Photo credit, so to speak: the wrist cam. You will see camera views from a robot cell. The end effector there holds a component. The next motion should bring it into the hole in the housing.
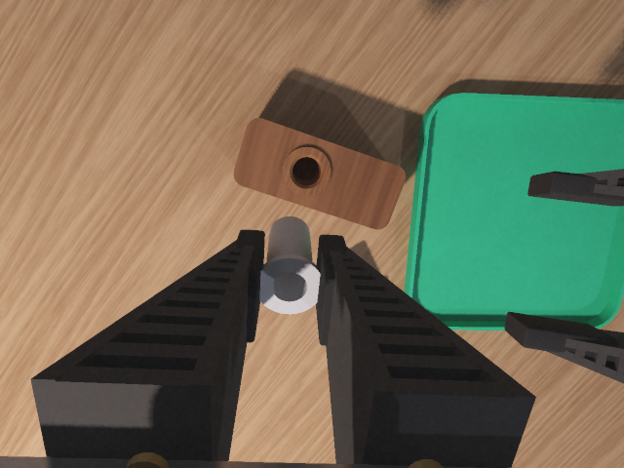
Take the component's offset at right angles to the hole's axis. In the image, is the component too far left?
Yes
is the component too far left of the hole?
yes
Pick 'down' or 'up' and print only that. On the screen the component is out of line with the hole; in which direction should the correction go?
up
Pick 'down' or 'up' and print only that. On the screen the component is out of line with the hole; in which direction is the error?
down
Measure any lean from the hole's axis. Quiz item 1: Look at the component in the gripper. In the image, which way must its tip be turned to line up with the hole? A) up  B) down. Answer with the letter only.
B
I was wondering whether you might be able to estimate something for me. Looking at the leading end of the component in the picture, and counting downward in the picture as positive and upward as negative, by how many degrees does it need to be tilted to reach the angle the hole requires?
+14°
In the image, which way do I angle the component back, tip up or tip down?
Tip down
